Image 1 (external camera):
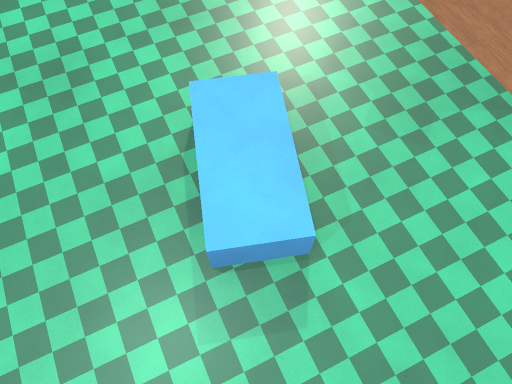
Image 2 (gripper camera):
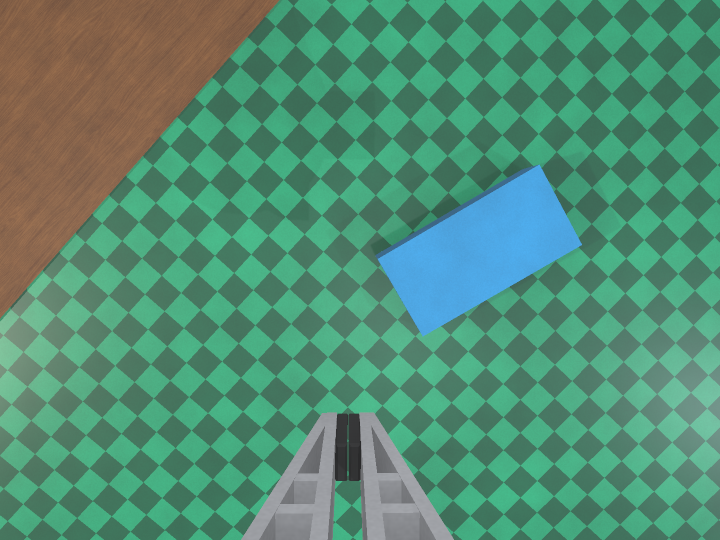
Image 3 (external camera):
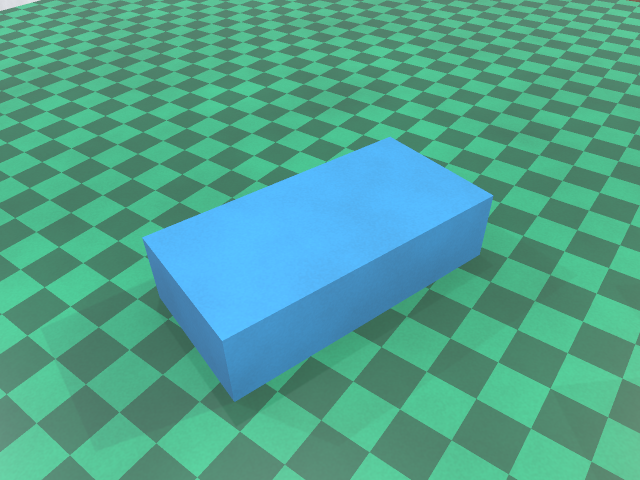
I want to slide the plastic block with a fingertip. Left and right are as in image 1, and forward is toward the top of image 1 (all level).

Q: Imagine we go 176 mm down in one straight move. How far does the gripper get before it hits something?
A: All the way
